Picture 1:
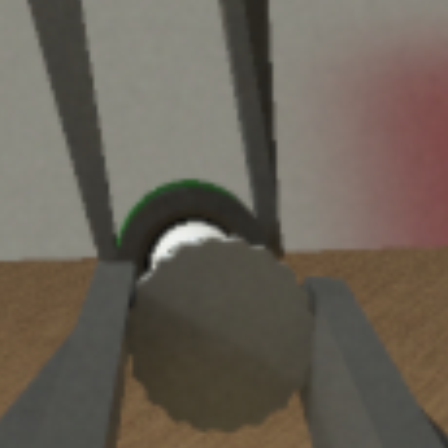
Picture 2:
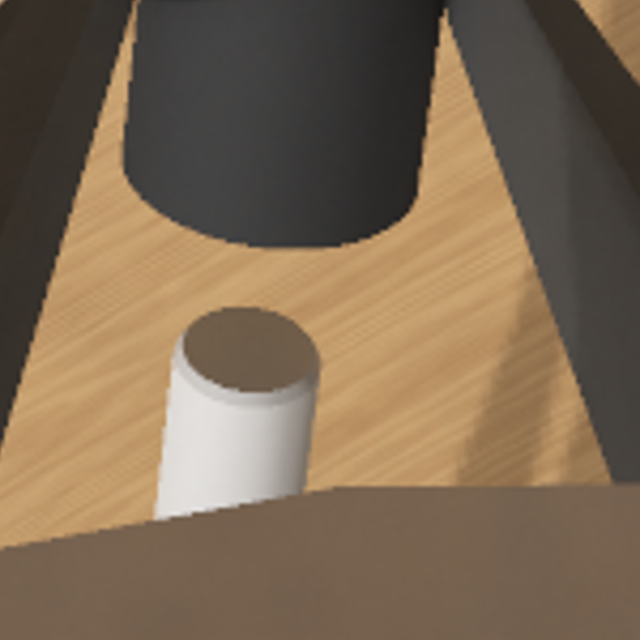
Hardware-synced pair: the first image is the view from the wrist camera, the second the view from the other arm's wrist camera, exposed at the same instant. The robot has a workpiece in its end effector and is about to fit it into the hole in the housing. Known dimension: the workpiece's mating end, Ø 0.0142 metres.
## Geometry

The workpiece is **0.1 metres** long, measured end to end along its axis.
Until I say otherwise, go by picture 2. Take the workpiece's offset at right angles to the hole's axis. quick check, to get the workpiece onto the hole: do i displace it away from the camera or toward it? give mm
away from the camera, 1 mm
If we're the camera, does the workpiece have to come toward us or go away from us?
away from us
